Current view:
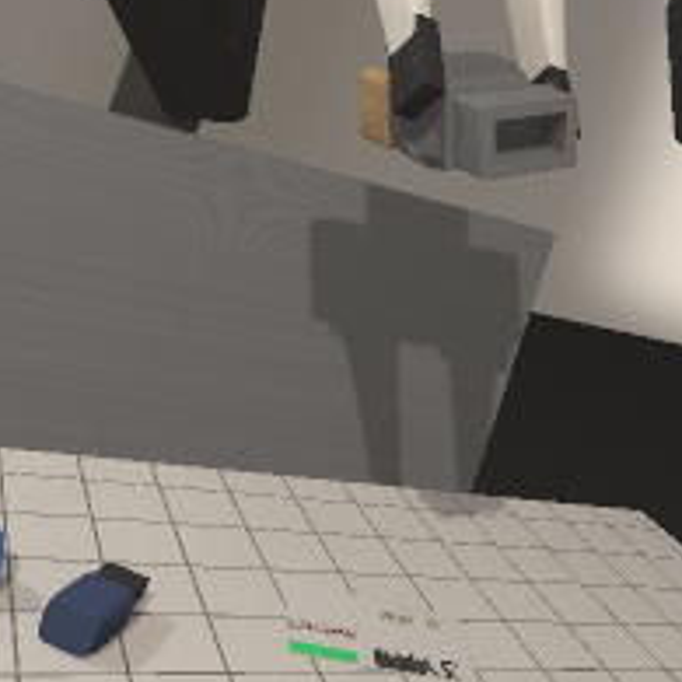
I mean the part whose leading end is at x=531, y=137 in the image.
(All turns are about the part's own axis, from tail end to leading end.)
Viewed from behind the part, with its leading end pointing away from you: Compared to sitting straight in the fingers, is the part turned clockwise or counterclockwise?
clockwise
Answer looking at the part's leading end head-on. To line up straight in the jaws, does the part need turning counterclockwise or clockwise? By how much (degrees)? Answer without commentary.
clockwise, 21.8 degrees
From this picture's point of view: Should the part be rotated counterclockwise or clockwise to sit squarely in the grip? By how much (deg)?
clockwise, 21.8 degrees
